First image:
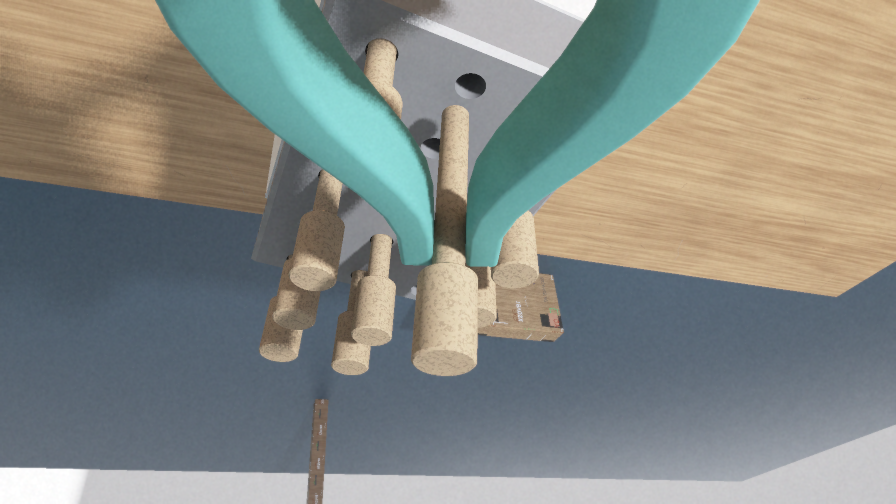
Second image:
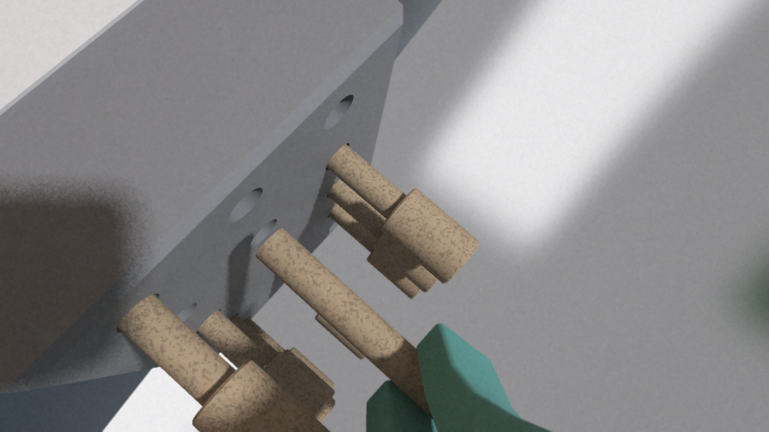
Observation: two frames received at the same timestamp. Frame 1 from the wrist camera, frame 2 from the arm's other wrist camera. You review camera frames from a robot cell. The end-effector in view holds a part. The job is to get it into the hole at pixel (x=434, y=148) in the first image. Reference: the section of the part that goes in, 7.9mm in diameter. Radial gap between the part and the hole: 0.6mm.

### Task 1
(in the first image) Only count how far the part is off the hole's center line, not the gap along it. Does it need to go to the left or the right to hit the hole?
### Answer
left
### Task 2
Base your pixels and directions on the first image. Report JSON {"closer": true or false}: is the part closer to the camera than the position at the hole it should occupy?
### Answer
{"closer": true}
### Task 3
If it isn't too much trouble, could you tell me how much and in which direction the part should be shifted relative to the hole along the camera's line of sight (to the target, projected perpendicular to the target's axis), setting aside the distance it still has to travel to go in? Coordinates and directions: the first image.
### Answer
20 mm away from the camera
